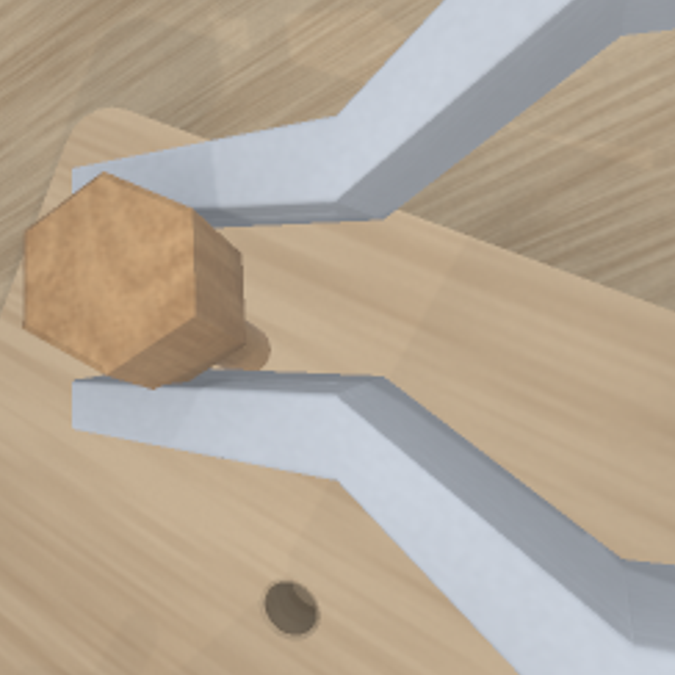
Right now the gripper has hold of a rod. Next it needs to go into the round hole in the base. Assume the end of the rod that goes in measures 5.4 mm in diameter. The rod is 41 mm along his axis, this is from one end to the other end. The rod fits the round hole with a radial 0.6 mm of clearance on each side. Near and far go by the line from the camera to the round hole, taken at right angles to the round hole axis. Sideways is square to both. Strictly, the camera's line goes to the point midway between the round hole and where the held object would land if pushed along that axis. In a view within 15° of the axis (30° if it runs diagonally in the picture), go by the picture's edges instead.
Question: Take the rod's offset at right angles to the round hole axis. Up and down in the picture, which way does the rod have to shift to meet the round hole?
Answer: Down
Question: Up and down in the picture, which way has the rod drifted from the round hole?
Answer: Up
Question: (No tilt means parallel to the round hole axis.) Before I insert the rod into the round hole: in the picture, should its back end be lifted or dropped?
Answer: Dropped
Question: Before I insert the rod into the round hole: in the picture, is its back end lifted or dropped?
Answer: Lifted
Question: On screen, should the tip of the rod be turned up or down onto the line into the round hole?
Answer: up
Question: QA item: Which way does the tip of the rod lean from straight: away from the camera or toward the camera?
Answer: The tip leans 10° away from the camera.
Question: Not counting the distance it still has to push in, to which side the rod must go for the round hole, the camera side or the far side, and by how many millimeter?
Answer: To the far side, 21 mm.
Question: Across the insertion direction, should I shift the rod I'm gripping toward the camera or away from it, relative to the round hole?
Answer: I should shift it away from the camera.
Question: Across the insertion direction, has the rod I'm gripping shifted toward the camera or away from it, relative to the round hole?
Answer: It has shifted toward the camera.
